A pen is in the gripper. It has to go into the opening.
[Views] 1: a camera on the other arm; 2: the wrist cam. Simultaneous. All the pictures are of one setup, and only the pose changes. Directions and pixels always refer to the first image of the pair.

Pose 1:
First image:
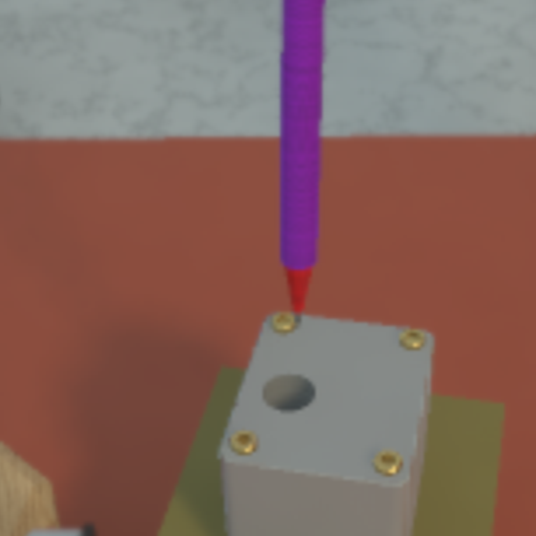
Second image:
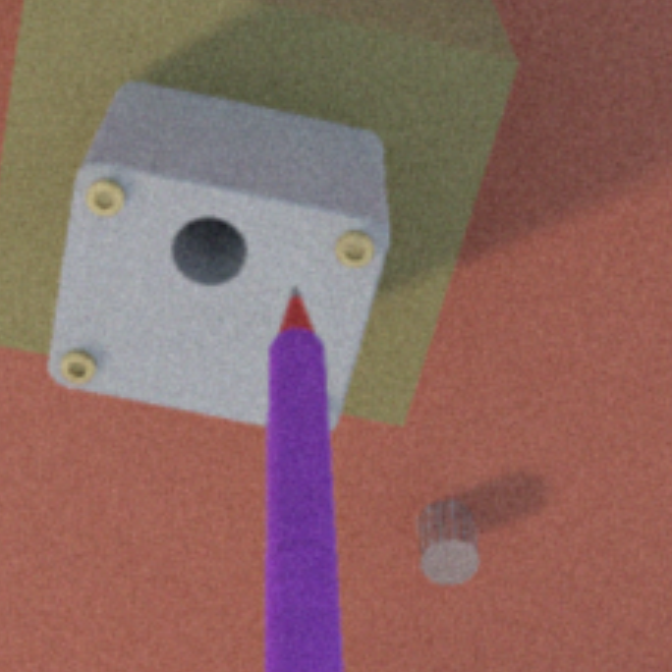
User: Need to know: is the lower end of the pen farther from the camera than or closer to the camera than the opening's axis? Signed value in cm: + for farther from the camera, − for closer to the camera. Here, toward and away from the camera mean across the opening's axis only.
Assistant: 1.48
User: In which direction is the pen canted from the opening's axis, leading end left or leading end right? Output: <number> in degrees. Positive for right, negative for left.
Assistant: -2
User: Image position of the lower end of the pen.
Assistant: [297, 326]
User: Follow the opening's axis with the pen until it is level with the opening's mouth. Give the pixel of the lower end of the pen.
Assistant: [298, 350]

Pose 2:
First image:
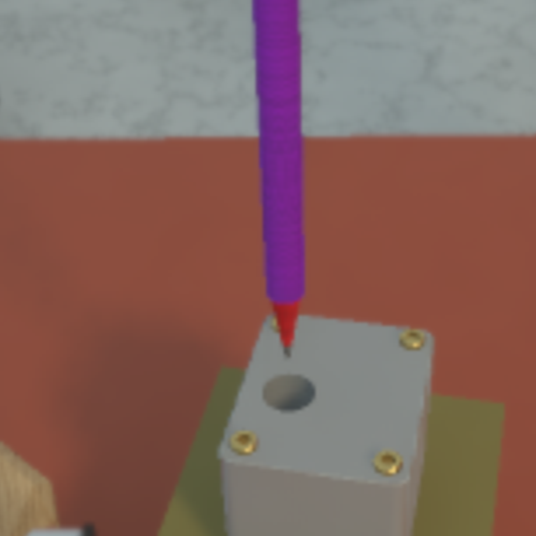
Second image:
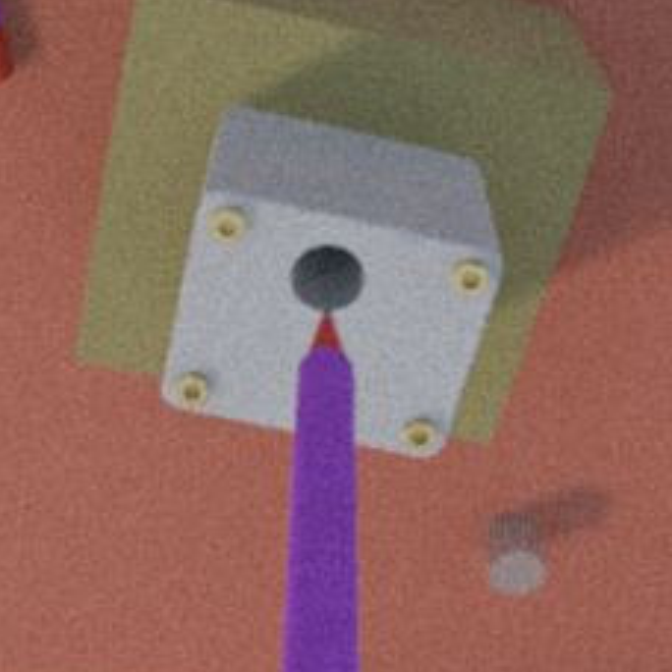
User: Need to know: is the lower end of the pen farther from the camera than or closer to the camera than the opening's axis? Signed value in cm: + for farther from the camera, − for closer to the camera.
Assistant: 0.00
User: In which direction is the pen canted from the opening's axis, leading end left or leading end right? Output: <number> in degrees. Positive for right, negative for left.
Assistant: 0
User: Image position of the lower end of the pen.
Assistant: [287, 358]
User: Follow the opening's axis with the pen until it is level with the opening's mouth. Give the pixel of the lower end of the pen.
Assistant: [288, 392]

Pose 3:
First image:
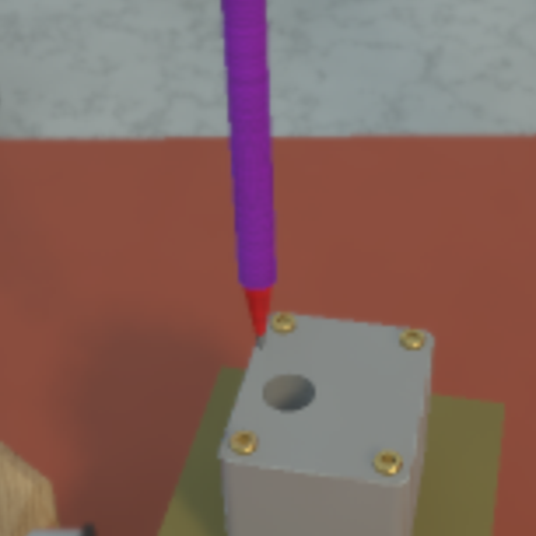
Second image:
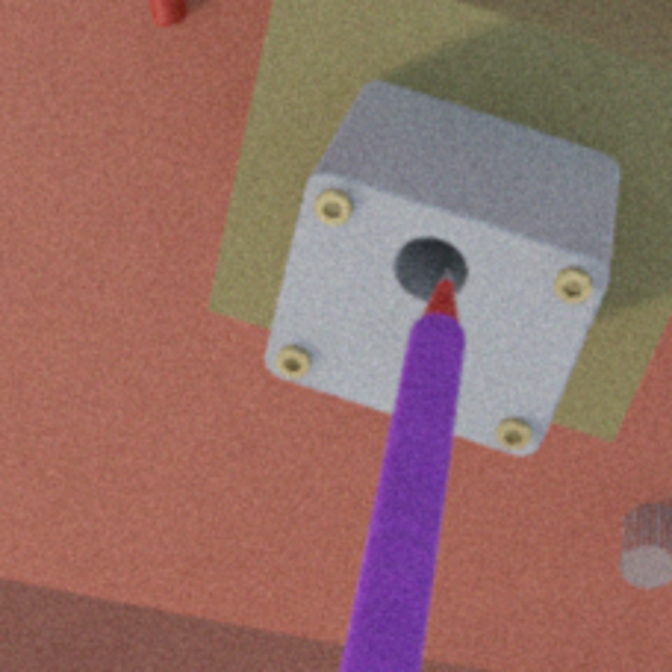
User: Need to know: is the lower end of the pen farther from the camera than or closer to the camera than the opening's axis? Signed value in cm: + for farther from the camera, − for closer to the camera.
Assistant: 0.45
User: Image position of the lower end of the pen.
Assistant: [261, 349]
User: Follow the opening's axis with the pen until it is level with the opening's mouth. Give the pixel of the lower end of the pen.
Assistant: [262, 380]

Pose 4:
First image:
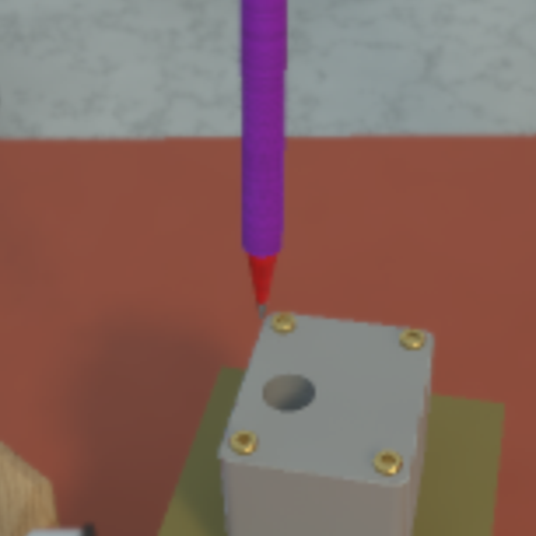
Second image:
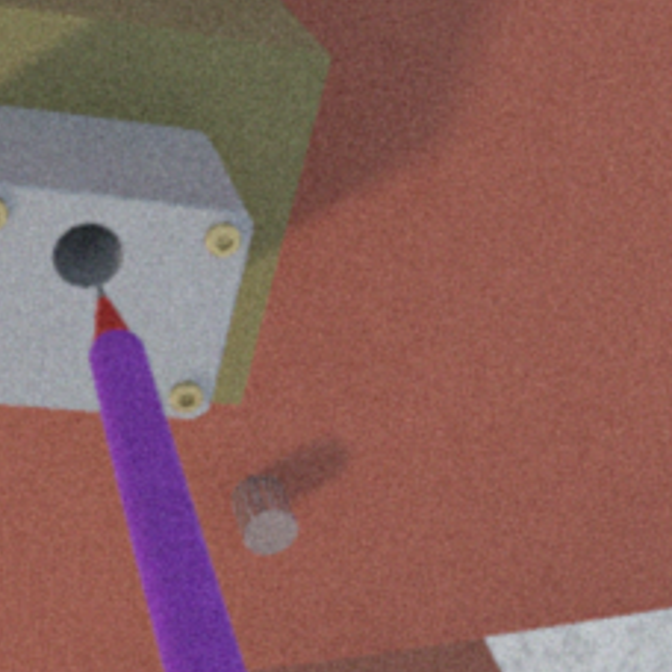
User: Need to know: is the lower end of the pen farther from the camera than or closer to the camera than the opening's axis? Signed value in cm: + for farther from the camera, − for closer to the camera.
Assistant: -0.01
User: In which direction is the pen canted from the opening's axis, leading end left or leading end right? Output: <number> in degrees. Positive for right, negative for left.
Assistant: -3
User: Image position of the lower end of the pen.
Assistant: [261, 318]
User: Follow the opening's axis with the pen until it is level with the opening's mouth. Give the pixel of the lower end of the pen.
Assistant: [265, 393]

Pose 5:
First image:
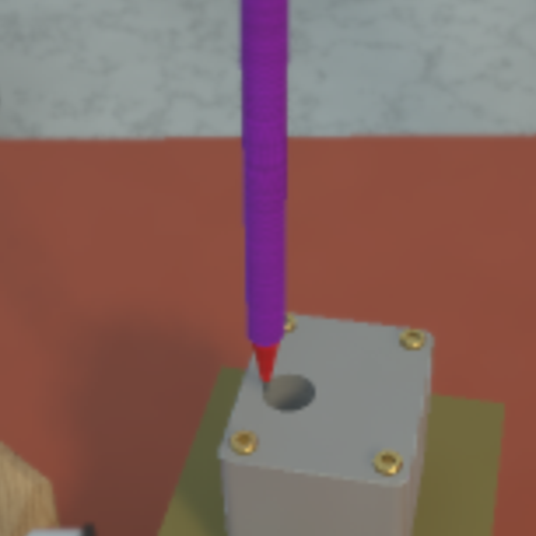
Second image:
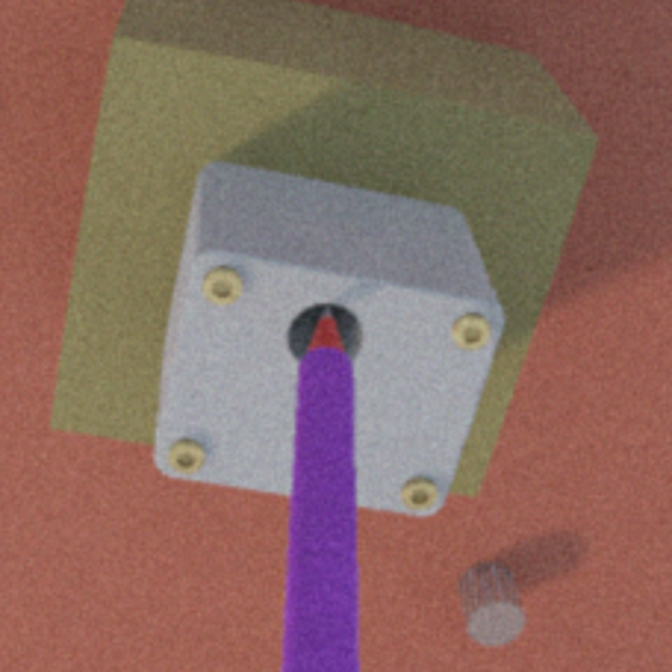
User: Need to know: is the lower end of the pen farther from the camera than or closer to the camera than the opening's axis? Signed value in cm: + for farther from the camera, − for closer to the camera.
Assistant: 0.04
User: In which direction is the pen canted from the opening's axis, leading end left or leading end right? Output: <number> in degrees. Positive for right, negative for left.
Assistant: -2
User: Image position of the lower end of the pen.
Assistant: [265, 391]
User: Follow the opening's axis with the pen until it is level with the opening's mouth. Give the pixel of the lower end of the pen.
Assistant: [266, 392]
